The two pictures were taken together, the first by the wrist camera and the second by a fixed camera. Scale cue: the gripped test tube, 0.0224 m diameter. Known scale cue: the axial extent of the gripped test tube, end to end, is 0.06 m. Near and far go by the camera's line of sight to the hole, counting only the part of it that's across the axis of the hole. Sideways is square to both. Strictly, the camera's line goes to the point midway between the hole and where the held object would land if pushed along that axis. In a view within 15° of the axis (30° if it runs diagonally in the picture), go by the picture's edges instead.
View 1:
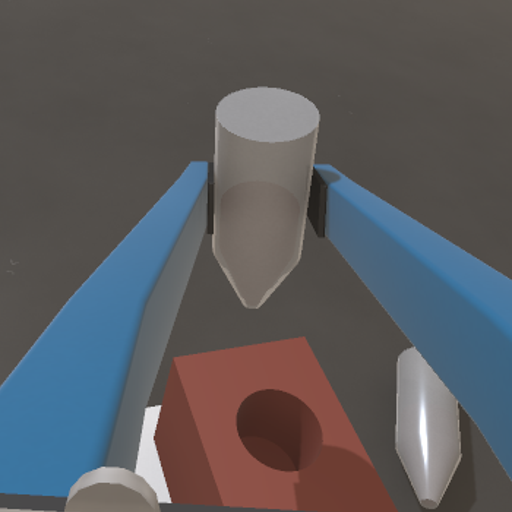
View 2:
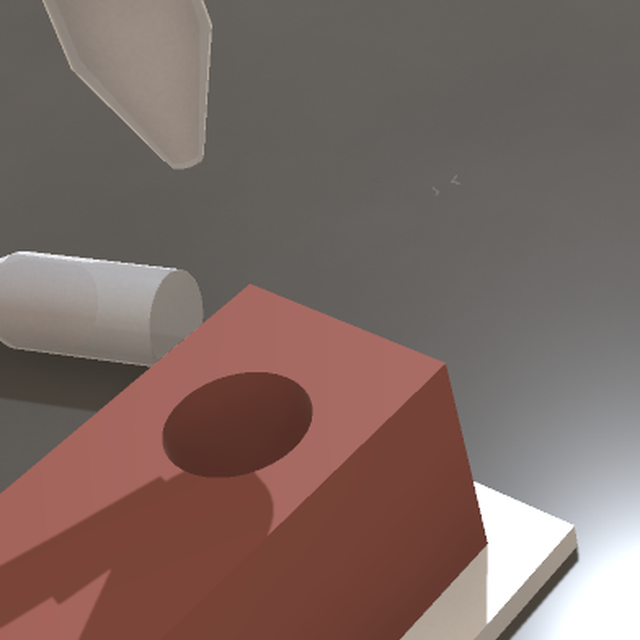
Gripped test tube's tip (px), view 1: (252,301)
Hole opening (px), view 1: (279,428)
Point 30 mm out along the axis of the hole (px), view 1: (306,366)
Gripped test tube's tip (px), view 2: (186,160)
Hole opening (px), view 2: (237,423)
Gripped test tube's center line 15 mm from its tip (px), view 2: (153,75)
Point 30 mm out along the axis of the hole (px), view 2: (187,287)
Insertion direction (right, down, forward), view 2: [0.08, 0.69, 0.72]
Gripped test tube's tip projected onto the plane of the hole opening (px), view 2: (250,346)
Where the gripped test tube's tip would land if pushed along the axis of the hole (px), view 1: (223,387)

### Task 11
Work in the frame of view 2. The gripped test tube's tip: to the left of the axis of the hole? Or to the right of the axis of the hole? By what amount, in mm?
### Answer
Right, 6.5 mm

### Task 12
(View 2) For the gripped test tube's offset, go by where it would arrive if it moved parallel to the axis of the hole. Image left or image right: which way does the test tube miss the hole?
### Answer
Image right

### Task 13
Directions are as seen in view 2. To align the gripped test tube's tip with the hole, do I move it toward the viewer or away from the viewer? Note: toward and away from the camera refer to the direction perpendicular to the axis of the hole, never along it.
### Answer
Toward

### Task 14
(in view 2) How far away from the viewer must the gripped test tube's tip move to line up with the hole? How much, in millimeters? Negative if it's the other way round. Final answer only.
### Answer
-18.9

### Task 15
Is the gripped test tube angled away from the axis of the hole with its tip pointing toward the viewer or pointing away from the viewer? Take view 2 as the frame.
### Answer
Toward

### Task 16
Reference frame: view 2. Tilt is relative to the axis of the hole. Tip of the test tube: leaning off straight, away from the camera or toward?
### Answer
Toward
